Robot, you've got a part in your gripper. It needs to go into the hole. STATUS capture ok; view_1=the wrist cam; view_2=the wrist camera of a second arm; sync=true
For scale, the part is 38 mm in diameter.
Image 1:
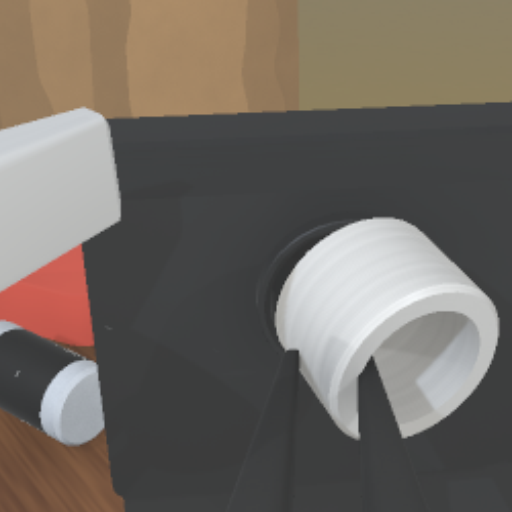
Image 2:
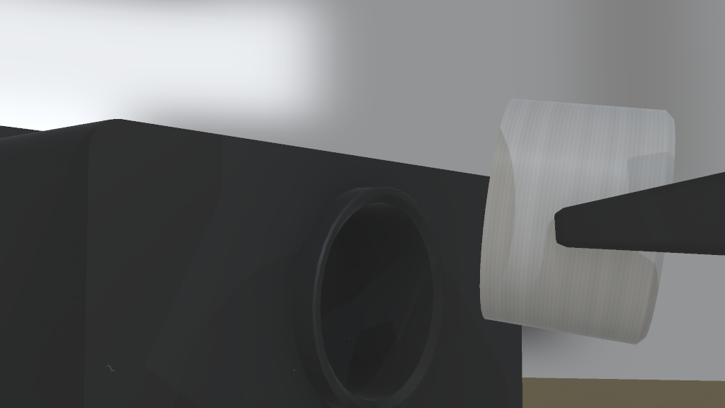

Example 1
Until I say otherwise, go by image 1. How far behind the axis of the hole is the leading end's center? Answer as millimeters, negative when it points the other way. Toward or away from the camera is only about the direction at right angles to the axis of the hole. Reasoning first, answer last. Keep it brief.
Image 1: leading end at (357, 295), hole at (349, 303)
Image 2: leading end at (501, 209), hole at (388, 300)
Let g be the gap along the axis, d the offset away from image 1's camera, and s the offset to the right in image 1
s ≈ 2.3 mm
In image 1 it looks -1.1 mm out along the axis: 0.53 g + 0.85 d - 0.01 s = -1.1
In image 2 it looks 18.5 mm out along the axis: 0.82 g + 0.22 d + 0.52 s = 18.5
Solving: g = 25.8 mm, d = -17.3 mm
Final answer: -17.3
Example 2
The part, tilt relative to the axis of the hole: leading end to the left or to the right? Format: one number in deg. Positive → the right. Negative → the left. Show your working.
Leading end at (357, 295)
20 mm back along its center line: (406, 353)
If it were straight, that would be at (375, 347)
The difference has a component of 28.2 px to the right
At about 5.17 px/mm, that's 28.2 / 5.17 = 5.5 mm
Its back end leans asin(5.5 / 20) = 16° that way, so its leading end points to the left
Final answer: -16
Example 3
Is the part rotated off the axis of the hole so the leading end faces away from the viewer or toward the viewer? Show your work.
Leading end at (357, 295)
20 mm back along its center line: (406, 353)
If it were straight, that would be at (375, 347)
The difference has a component of 19.1 px away from the viewer
At about 4.25 px/mm, that's 19.1 / 4.25 = 4.5 mm
Its back end leans asin(4.5 / 20) = 13° that way, so its leading end points toward the viewer
Final answer: toward
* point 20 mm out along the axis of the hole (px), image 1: (363, 348)
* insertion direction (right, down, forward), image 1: [-0.14, -0.43, 0.89]
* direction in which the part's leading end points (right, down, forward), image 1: [-0.45, -0.51, 0.73]
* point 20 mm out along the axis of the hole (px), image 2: (480, 306)
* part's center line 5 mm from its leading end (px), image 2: (530, 212)
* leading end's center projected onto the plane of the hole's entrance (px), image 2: (380, 212)
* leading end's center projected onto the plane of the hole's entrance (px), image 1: (339, 241)
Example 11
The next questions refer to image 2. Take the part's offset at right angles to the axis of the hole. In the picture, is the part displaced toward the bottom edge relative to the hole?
No
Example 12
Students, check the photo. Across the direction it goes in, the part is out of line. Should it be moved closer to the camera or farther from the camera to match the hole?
Farther
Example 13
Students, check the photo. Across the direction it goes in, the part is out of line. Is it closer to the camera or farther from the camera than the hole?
Closer
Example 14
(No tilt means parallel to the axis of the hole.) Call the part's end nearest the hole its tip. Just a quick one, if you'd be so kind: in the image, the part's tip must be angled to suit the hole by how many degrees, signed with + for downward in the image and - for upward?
+7°
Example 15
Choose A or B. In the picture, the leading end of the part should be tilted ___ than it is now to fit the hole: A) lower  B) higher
A
